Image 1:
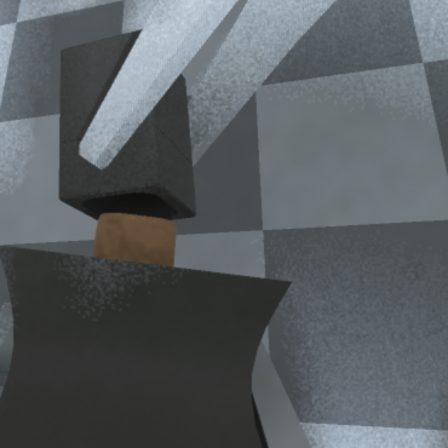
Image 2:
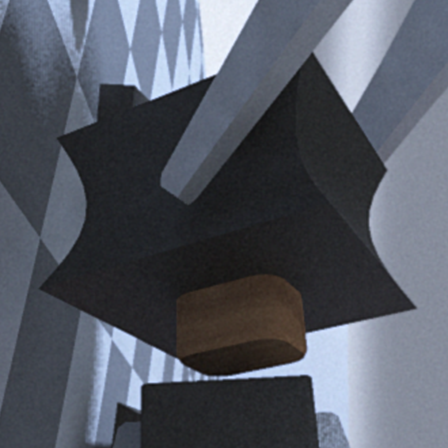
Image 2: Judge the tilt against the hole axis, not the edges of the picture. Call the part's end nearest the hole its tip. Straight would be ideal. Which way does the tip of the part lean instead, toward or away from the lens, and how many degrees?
Toward the lens, 8°
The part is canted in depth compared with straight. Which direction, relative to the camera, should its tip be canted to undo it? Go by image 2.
Away from the camera
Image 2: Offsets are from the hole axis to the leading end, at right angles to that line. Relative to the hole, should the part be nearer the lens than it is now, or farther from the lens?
Farther
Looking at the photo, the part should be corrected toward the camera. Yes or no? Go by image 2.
No
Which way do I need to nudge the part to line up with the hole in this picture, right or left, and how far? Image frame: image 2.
Left, 3.3 mm
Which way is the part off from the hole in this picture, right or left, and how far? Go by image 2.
Right, 3.3 mm
